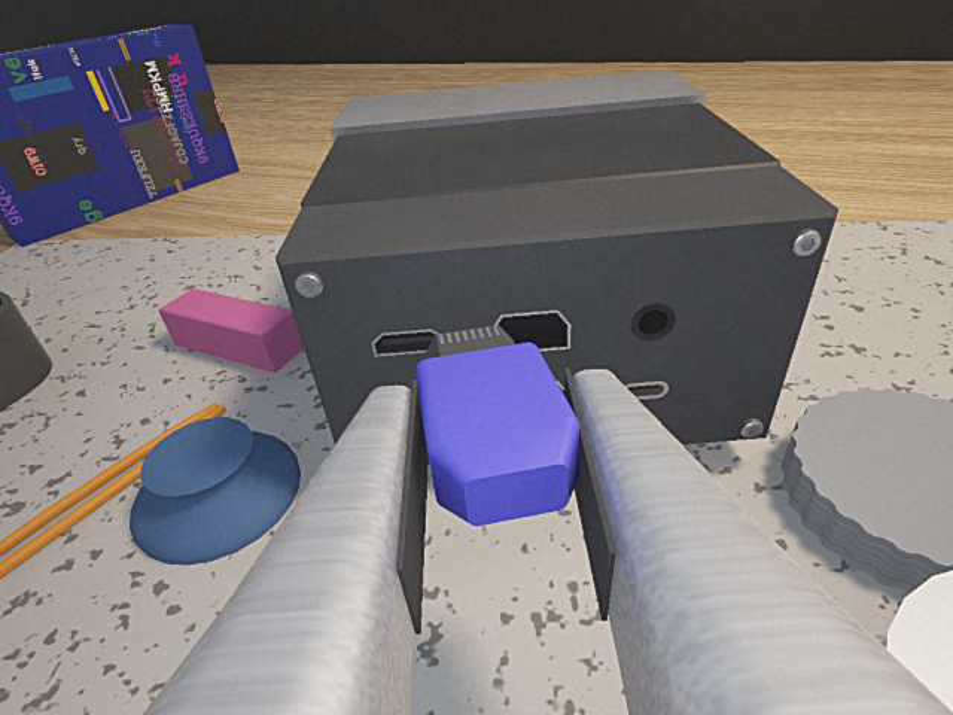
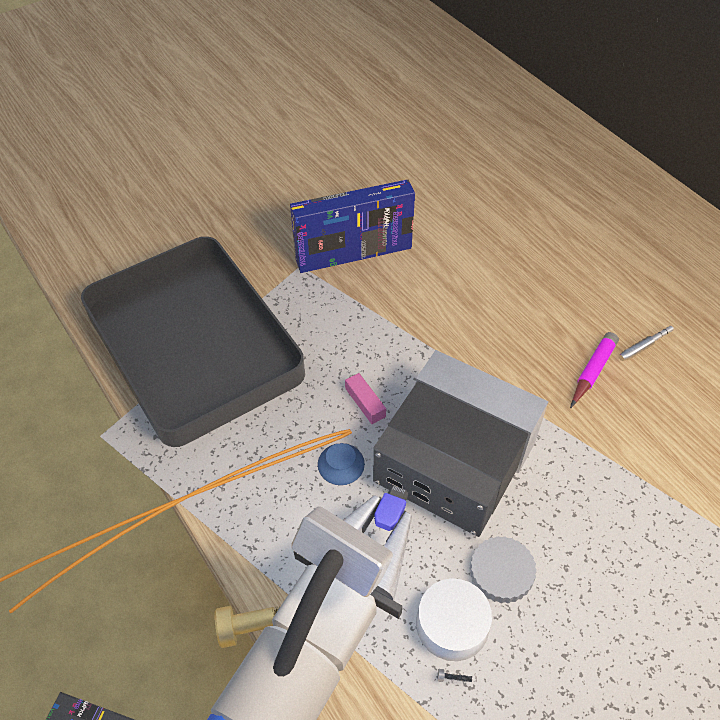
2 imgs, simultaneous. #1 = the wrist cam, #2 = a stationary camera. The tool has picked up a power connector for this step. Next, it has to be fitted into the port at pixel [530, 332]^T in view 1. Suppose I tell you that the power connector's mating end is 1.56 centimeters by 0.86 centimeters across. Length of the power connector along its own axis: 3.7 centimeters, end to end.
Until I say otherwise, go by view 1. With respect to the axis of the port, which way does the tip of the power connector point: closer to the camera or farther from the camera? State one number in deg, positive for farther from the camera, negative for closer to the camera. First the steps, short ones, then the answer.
Tip at [469, 350]
30 mm back along its center line: [505, 459]
If it were straight, that would be at [474, 483]
The difference has a component of 17.5 px closer to the camera
At about 5.19 px/mm, that's 17.5 / 5.19 = 3.4 mm
Its rear end leans asin(3.4 / 30) = 7° that way, so its tip points farther from the camera
Final answer: 7
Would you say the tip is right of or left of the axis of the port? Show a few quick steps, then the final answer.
Tip at [469, 350], port at [530, 332]
Gap along the axis ≈ 17.3 mm
Pushed straight in, it lands at [467, 299]
Its miss has a component of 58.3 px left
Scale that way ≈ 4.93 px/mm
Offset = 58.3 / 4.93 = 11.8 mm
Final answer: left
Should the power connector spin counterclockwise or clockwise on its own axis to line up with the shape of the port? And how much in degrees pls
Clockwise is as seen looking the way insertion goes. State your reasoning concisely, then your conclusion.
Across its tip, its midline runs from [425, 358] to [512, 343]
Matched to the port, that would run from [425, 358] to [512, 343]
So it's rolled about 0°
Final answer: 0 degrees
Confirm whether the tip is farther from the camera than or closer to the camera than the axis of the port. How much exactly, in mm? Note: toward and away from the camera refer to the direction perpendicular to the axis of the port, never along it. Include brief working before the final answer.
View 1: tip at [469, 350], port at [530, 332]
View 2: tip at [399, 490], port at [421, 486]
Let g be the gap along the axis, d the offset away from view 1's camera, and s the offset to the right in view 1
s ≈ -11.8 mm
In view 1 it looks 1.2 mm out along the axis: 0.57 g + 0.82 d + 0.07 s = 1.2
In view 2 it looks 12.8 mm out along the axis: 0.9 g + 0.42 d - 0.1 s = 12.8
Solving: g = 17.4 mm, d = -9.6 mm
Final answer: 9.6 mm closer
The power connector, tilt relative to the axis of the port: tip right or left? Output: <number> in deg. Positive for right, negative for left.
-9
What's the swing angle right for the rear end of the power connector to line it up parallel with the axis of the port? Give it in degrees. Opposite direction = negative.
-9
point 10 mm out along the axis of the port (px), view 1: [535, 361]
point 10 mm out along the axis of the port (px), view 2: [416, 495]
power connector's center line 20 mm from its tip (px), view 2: [390, 509]
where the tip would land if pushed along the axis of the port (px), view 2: [409, 474]
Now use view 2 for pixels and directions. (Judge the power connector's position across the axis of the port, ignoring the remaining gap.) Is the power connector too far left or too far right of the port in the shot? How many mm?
Left, 13.9 mm
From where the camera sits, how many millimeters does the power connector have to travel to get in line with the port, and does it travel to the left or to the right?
13.9 mm, to the right
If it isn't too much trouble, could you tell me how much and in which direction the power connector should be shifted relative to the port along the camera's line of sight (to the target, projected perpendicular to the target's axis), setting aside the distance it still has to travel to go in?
6.4 mm away from the camera
